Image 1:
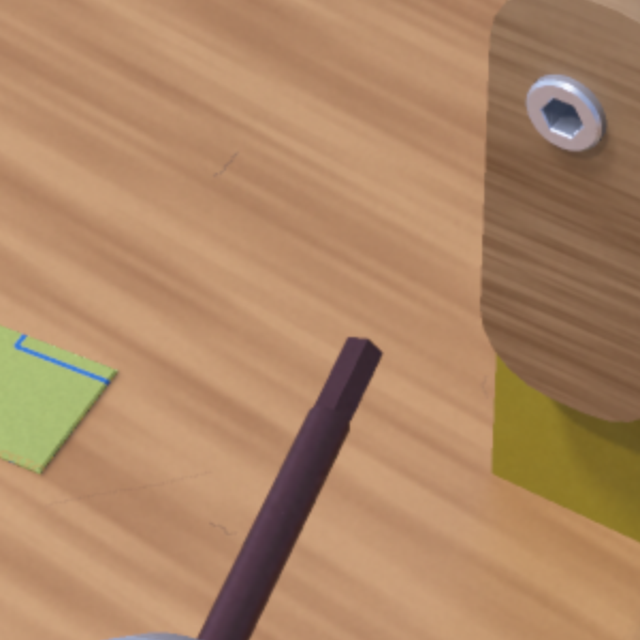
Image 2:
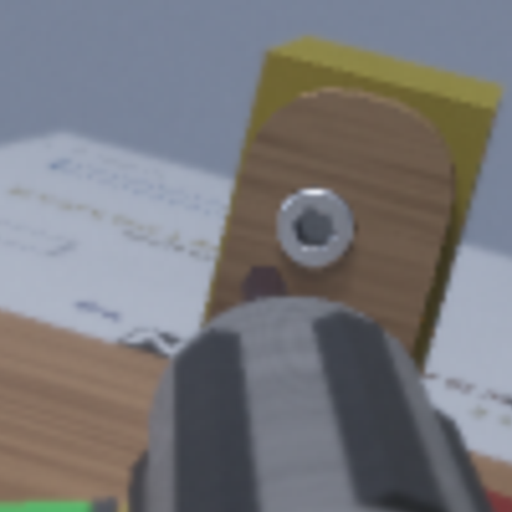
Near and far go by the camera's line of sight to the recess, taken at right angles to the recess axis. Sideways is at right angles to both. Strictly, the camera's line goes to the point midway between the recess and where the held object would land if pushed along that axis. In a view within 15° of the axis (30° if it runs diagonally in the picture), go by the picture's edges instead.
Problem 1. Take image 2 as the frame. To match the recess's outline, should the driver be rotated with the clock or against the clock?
with

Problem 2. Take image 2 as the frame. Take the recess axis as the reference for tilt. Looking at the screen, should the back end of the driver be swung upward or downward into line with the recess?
upward

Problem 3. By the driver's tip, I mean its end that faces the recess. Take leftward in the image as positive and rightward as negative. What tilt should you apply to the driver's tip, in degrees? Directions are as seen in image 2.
-11°

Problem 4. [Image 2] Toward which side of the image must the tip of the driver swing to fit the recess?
Right

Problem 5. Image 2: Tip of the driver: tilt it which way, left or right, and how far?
11° to the right
